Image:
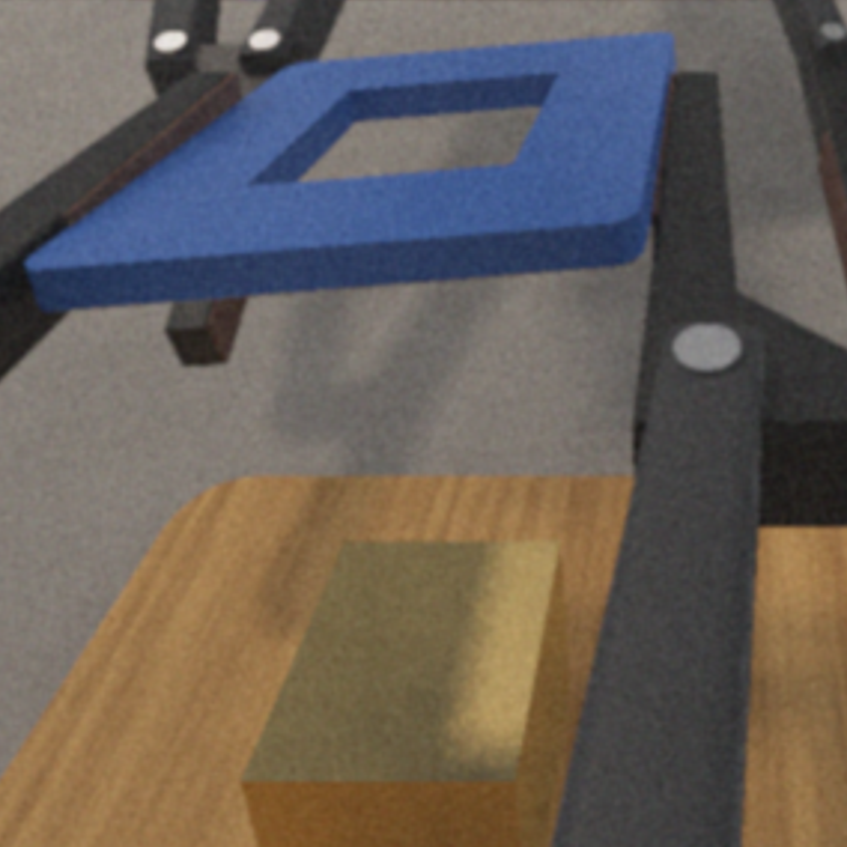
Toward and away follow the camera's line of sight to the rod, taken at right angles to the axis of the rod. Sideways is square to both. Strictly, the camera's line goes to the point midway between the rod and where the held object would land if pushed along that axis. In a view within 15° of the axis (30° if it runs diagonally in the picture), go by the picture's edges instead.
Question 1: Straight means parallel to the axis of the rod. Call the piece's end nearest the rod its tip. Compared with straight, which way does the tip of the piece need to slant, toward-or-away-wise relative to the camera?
Away from the camera

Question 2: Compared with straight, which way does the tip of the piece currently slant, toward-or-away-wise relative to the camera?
Toward the camera

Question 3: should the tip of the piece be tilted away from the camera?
yes

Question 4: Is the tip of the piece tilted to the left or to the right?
The tip is tilted to the right.

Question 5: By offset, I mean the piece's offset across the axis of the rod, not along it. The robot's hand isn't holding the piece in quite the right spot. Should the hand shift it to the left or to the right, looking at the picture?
It should shift it to the left.

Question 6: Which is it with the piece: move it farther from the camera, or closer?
Move it closer to the camera, 22.1 mm.
